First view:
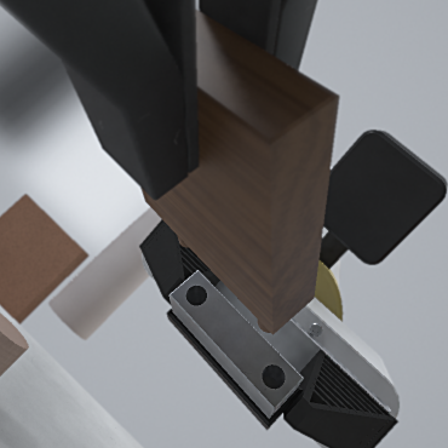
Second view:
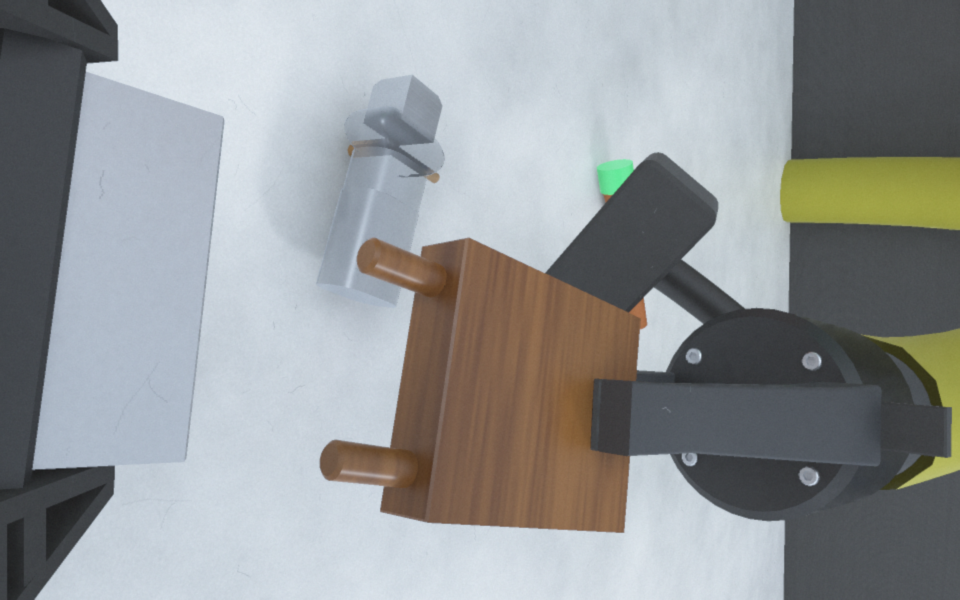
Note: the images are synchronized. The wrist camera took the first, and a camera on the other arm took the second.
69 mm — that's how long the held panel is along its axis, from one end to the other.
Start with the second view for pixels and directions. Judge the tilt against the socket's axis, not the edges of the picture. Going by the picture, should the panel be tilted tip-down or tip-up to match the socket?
tip-down

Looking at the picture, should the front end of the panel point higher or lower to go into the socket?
lower

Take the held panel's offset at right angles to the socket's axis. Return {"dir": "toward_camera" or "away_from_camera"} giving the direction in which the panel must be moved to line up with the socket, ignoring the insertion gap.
{"dir": "away_from_camera"}

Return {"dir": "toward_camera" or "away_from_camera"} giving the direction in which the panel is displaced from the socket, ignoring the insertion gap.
{"dir": "toward_camera"}

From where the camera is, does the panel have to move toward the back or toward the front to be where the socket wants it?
back

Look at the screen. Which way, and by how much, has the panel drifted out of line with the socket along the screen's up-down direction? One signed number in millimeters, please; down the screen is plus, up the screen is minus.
+6 mm

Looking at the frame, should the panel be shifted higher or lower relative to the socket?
Higher
